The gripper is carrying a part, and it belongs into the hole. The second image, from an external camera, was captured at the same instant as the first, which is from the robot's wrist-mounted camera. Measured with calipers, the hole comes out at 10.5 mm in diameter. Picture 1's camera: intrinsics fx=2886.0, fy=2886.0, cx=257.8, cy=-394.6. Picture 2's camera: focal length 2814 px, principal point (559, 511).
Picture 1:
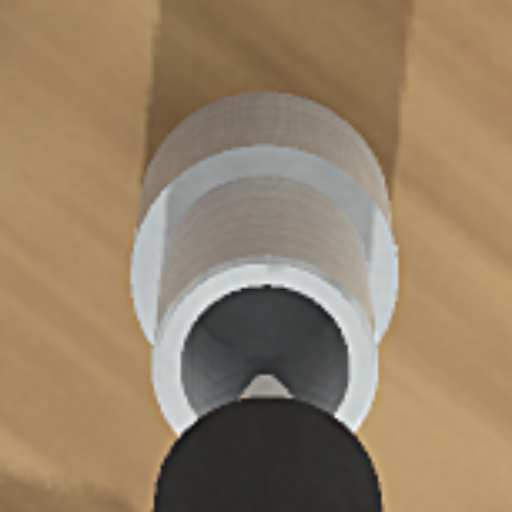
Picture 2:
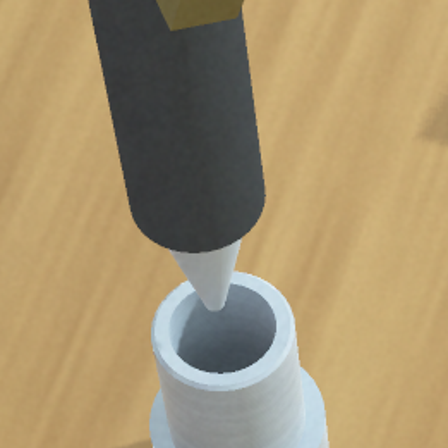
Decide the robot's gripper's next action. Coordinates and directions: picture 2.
It's lined up and straight, so slide it straight in.
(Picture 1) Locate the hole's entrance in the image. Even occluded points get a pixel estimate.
(265, 367)
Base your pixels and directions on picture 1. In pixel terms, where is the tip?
(265, 389)
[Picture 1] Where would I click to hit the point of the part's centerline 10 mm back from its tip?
(266, 455)
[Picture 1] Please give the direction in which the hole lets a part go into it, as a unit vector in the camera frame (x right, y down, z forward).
[0.00, -0.10, 0.99]
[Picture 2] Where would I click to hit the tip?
(214, 303)
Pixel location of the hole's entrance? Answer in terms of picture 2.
(222, 328)
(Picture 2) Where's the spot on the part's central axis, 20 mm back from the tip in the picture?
(194, 176)
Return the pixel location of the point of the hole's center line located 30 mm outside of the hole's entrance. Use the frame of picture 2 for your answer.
(191, 138)
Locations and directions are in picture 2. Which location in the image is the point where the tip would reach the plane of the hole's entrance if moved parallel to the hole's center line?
(219, 329)
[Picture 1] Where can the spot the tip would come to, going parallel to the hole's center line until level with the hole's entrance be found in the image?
(265, 362)
